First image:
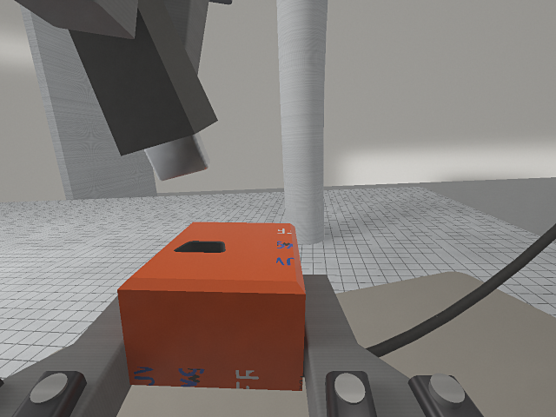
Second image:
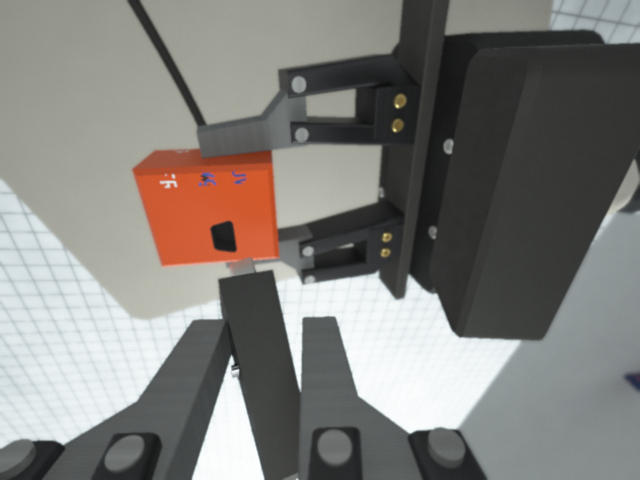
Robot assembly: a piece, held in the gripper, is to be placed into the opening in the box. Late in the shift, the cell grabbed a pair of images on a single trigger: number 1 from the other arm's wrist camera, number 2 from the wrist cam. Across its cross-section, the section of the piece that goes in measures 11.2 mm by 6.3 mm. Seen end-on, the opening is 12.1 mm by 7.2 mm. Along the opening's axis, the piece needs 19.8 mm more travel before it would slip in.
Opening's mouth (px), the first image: (202, 246)
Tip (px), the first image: (188, 170)
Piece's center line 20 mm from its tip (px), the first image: (143, 68)
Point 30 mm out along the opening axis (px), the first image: (196, 122)
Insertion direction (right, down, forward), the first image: [-0.01, 0.98, 0.21]
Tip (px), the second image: (241, 270)
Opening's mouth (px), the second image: (223, 237)
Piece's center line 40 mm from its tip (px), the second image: (277, 423)
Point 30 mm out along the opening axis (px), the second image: (209, 297)
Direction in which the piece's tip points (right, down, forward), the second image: [-0.34, -0.69, 0.64]
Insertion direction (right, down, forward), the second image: [-0.13, -0.49, 0.86]
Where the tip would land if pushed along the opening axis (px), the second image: (245, 235)
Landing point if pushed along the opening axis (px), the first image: (194, 258)
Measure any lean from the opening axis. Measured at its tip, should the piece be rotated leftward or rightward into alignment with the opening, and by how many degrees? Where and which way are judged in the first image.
Leftward, 19°
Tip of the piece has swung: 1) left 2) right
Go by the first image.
2
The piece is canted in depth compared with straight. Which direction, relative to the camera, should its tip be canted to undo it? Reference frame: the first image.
Toward the camera
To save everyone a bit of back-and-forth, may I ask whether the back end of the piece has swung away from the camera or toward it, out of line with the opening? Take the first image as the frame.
Toward
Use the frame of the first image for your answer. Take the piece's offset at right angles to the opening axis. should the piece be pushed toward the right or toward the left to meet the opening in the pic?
toward the right
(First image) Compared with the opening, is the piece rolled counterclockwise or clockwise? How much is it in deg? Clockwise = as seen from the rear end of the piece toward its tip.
Clockwise, 6 degrees
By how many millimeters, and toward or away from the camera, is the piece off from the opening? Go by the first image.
6.9 mm toward the camera.
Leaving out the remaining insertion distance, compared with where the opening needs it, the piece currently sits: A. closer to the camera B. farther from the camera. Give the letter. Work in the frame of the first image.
A
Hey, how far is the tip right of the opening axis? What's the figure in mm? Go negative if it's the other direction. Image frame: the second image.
6.9
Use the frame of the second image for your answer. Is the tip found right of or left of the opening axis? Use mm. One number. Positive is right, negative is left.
6.9
